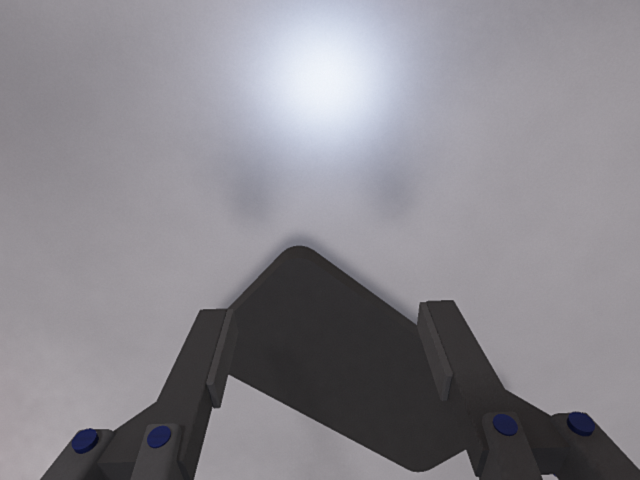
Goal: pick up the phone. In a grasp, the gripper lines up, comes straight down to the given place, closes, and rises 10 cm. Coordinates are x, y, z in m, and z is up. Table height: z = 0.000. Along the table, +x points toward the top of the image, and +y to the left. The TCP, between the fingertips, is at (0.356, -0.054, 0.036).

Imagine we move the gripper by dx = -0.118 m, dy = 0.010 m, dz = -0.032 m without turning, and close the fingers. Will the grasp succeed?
No

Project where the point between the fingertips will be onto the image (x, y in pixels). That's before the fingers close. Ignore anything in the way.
(304, 446)

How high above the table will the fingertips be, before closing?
0.005 m
